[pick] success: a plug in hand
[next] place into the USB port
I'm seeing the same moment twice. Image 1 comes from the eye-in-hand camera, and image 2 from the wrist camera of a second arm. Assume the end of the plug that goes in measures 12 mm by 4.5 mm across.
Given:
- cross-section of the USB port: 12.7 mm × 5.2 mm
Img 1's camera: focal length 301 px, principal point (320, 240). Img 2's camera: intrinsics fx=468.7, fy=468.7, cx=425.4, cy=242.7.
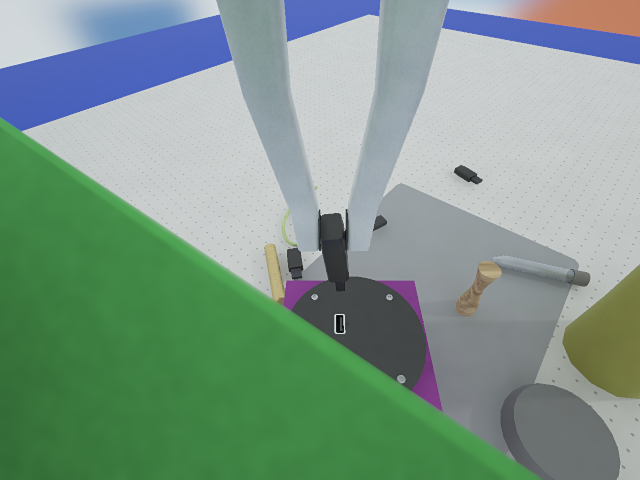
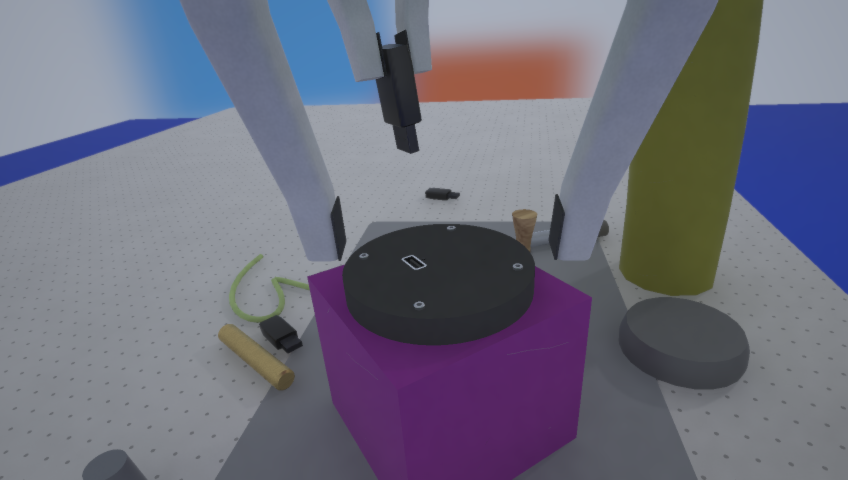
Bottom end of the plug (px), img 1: (340, 281)
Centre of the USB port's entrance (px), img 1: (339, 323)
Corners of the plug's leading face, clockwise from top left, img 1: (336, 272), (344, 271), (345, 291), (336, 291)
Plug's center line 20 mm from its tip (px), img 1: (336, 257)
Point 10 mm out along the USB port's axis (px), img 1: (339, 316)
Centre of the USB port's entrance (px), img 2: (413, 262)
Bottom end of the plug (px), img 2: (408, 150)
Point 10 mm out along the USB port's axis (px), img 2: (412, 243)
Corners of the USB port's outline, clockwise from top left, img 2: (402, 258), (412, 255), (425, 265), (415, 269)
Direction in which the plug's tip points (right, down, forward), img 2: [0.16, 0.86, 0.48]
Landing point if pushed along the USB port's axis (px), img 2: (417, 265)
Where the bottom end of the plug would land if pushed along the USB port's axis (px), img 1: (339, 329)
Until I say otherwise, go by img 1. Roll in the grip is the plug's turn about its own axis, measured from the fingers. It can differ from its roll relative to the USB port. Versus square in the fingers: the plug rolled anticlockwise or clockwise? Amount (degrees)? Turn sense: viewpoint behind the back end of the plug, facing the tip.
1 deg anticlockwise
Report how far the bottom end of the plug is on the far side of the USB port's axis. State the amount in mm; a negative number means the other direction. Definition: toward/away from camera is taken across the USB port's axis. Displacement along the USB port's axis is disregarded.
-3.9
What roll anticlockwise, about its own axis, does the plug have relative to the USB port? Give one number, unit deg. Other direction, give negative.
1
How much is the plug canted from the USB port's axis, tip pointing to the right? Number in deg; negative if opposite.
6
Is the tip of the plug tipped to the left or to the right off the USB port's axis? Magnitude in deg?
6 deg right
